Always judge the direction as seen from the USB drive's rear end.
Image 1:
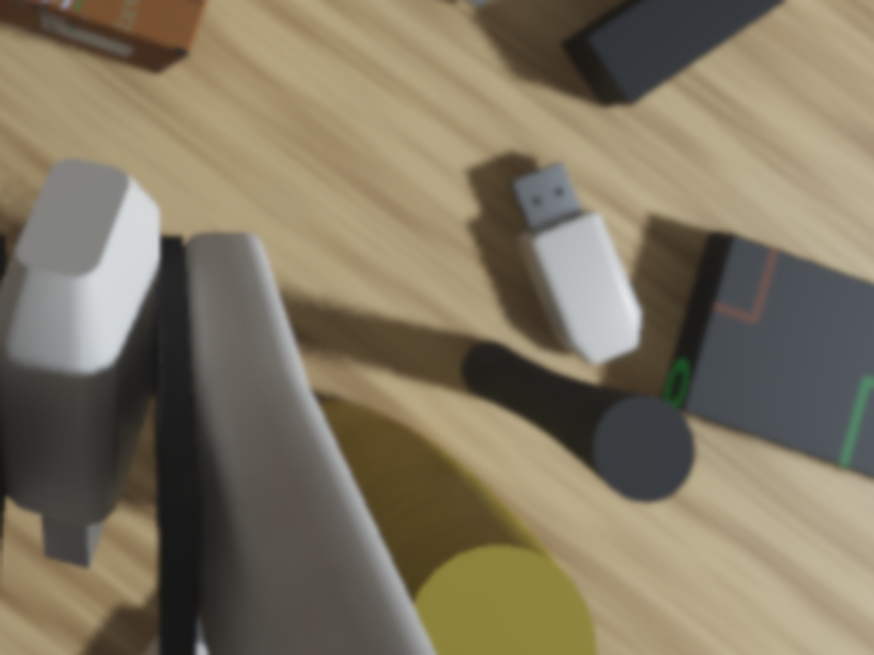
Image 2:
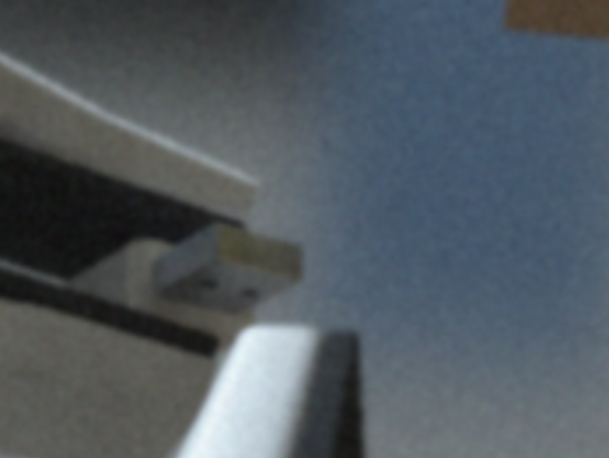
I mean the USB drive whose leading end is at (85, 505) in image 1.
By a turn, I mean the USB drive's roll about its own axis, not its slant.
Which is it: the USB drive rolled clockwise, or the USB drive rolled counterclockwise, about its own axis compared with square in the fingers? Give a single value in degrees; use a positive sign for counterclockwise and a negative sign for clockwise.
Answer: -15.8
